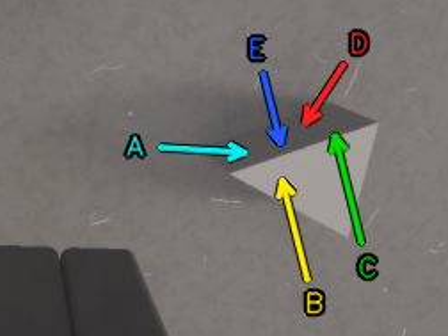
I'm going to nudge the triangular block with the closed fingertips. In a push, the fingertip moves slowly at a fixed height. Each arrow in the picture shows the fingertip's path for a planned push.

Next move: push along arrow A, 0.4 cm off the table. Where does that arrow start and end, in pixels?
From [160, 147] to [244, 152]

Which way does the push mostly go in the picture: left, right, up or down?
right

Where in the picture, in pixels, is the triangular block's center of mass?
[297, 164]

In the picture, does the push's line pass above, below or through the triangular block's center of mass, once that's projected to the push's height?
Through it

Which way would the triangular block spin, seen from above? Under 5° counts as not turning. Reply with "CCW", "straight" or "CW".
straight
